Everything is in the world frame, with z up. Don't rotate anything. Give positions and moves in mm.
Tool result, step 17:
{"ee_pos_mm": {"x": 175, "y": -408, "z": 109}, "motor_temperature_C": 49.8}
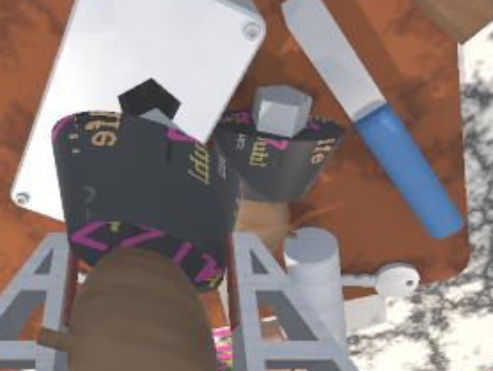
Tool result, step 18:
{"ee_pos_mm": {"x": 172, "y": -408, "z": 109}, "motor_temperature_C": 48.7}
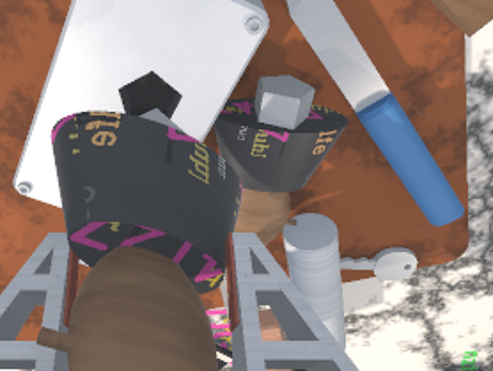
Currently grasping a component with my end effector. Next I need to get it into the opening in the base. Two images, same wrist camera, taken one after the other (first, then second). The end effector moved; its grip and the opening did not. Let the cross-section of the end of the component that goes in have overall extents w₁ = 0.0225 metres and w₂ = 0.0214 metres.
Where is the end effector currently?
{"x": 172, "y": -408, "z": 109}
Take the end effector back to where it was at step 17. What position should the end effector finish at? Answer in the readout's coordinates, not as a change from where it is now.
{"x": 175, "y": -408, "z": 109}
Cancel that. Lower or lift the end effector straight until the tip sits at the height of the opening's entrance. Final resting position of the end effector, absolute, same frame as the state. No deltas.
{"x": 172, "y": -408, "z": 70}
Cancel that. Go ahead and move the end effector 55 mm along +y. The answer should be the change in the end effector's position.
{"x": 0, "y": 55, "z": 0}
